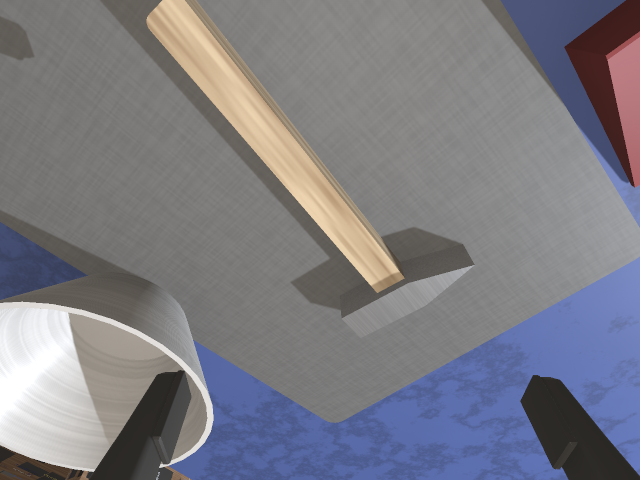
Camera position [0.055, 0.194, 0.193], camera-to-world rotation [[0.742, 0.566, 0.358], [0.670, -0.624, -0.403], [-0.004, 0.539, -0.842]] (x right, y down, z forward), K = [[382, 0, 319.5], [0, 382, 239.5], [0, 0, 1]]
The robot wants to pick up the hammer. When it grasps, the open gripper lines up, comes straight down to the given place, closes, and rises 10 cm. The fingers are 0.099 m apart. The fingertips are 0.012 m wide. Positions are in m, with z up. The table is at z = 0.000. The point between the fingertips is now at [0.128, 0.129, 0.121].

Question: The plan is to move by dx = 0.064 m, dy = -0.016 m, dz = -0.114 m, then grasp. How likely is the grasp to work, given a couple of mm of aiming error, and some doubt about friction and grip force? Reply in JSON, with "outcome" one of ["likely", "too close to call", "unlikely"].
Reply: {"outcome": "likely"}

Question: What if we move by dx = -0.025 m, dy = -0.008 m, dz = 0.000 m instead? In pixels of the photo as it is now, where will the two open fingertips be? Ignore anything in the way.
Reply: [95, 358] and [449, 363]

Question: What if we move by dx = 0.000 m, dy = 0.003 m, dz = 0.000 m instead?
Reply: [195, 377] and [535, 382]

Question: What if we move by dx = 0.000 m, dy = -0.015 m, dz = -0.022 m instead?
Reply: [184, 350] and [460, 354]

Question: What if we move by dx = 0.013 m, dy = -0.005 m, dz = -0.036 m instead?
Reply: [239, 325] and [492, 329]

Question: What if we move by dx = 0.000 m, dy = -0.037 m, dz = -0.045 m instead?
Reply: [174, 334] and [402, 337]
